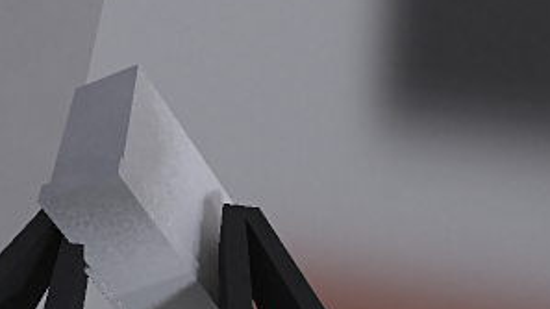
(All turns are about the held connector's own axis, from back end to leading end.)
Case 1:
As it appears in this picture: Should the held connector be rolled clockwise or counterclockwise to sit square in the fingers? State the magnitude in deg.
clockwise, 32°
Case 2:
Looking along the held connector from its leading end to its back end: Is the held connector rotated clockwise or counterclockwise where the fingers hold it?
clockwise
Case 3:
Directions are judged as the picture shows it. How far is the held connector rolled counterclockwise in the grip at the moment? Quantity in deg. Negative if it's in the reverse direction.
32
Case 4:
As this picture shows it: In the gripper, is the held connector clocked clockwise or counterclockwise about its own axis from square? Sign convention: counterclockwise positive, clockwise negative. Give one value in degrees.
32
